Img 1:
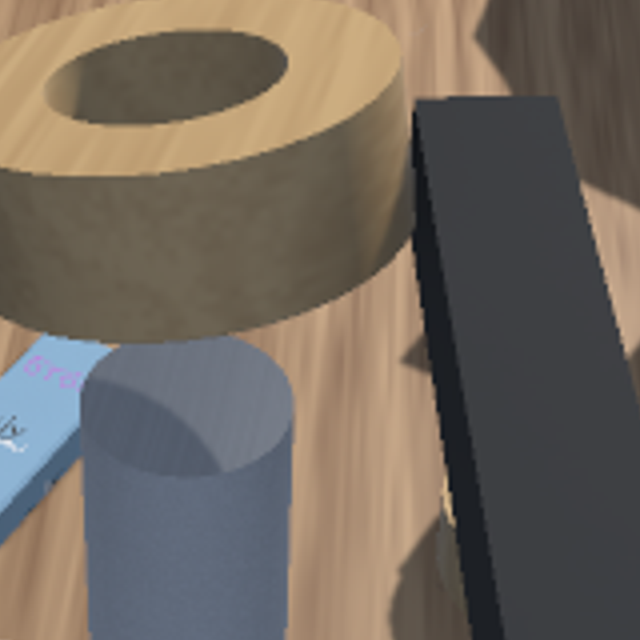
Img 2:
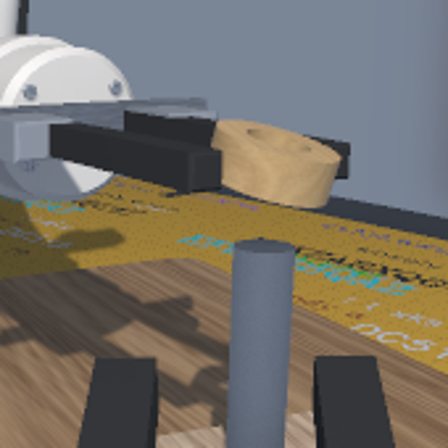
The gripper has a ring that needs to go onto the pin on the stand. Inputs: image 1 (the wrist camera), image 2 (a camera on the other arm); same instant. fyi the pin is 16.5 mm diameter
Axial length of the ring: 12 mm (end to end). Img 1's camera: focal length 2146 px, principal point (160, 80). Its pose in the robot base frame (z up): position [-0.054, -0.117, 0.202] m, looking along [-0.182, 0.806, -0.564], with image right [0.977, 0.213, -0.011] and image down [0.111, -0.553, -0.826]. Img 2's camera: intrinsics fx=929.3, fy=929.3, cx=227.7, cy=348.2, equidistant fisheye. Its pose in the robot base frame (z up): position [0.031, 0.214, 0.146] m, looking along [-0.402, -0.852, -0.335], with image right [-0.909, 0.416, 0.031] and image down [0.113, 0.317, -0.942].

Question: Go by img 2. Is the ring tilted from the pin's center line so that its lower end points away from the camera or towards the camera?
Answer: Away
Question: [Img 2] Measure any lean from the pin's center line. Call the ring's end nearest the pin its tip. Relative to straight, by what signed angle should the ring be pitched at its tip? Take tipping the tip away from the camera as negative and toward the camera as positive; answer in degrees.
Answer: +5°
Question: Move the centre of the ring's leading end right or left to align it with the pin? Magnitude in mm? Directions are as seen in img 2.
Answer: 0 mm
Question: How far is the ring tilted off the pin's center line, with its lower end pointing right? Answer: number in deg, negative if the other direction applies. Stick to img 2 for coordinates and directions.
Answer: -13
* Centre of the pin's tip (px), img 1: (186, 400)
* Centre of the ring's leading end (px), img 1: (187, 231)
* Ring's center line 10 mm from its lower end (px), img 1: (169, 104)
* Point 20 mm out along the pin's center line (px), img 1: (185, 192)
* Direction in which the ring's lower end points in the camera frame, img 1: [0.13, 0.92, 0.37]
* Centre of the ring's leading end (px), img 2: (266, 184)
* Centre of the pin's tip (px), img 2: (264, 245)
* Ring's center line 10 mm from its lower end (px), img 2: (276, 148)
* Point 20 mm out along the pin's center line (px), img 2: (267, 170)
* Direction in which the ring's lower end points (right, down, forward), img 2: [-0.26, 0.87, 0.41]
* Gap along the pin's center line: 16 mm
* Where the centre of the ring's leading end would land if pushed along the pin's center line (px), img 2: (263, 245)
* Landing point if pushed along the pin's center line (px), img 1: (188, 400)
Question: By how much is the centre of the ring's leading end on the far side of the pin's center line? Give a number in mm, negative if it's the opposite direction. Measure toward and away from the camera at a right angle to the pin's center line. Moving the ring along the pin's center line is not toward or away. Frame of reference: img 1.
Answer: 0
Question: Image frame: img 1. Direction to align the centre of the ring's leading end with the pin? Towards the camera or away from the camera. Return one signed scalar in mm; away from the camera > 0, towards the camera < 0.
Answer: 0
